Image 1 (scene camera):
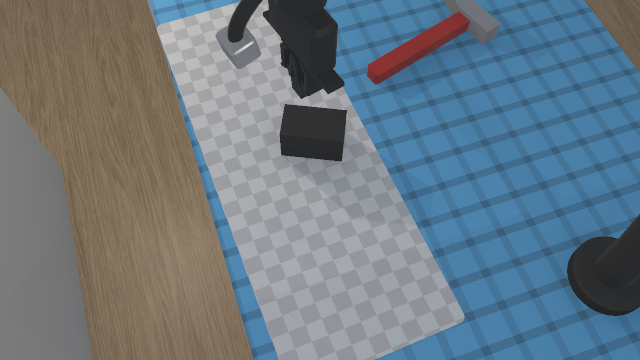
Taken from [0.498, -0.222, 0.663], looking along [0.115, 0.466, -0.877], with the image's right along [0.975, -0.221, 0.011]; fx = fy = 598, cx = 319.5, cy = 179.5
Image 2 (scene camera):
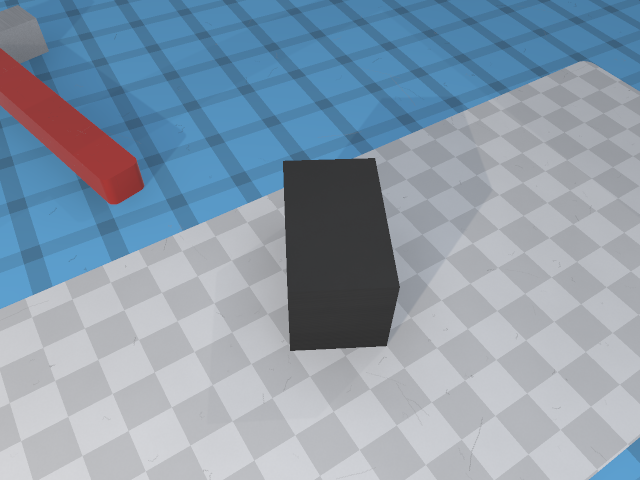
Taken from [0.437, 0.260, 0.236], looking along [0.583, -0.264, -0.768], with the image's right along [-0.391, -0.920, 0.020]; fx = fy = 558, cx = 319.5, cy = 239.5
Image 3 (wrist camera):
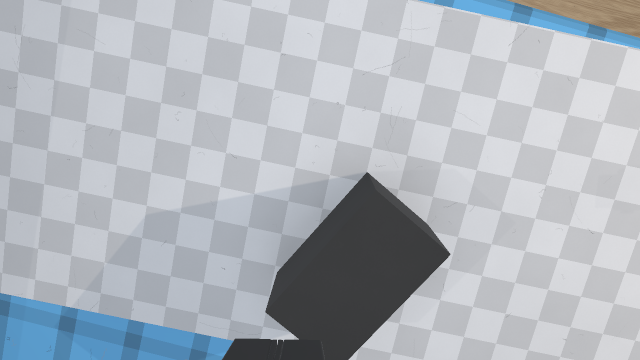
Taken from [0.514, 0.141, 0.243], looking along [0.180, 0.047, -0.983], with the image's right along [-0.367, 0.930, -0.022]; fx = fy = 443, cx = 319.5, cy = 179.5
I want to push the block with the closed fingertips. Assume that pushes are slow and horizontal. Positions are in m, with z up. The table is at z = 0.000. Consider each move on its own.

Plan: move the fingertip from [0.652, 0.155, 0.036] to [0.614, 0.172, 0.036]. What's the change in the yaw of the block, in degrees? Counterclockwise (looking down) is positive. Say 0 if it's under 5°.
0

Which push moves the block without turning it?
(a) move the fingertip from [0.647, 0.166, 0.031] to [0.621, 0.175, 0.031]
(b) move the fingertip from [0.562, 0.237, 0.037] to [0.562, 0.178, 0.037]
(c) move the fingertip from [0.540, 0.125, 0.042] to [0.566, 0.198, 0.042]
(a)
